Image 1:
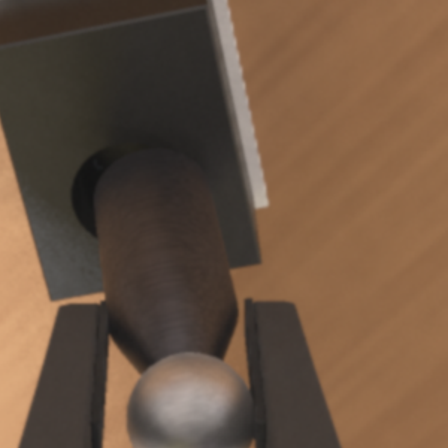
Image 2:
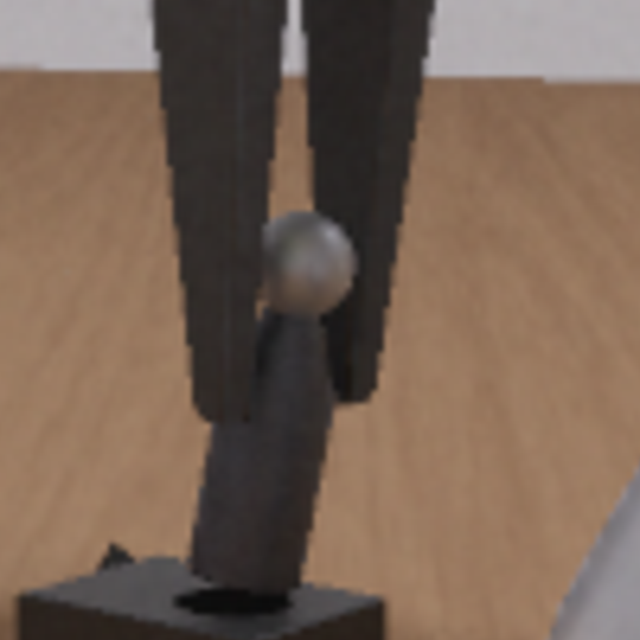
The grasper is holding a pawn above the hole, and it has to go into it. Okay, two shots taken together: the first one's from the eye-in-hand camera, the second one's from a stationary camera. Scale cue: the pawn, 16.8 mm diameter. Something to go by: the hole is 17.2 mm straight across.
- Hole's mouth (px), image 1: [129, 196]
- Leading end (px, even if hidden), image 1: [152, 196]
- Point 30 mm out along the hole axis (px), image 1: [124, 305]
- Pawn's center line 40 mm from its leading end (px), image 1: [185, 385]
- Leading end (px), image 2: [243, 577]
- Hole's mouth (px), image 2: [232, 602]
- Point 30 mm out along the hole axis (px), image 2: [235, 393]
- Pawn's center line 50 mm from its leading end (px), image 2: [306, 234]
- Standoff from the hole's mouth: 2.8 mm
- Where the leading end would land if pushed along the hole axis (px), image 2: [242, 596]
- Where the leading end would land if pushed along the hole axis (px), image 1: [152, 187]

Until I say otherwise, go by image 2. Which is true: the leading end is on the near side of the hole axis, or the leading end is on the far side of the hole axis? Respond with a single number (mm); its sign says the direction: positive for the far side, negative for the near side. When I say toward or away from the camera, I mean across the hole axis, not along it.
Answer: 3.3

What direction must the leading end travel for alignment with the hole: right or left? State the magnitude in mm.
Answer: Left, 1.5 mm

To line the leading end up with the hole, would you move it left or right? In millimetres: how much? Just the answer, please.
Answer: Left, 1.5 mm

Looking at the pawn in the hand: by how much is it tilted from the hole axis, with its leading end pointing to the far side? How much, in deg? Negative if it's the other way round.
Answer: 1

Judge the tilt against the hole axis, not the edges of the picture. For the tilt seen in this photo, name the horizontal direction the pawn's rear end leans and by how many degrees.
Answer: Right, 9°

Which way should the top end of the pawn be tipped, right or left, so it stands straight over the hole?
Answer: It should be tipped left.
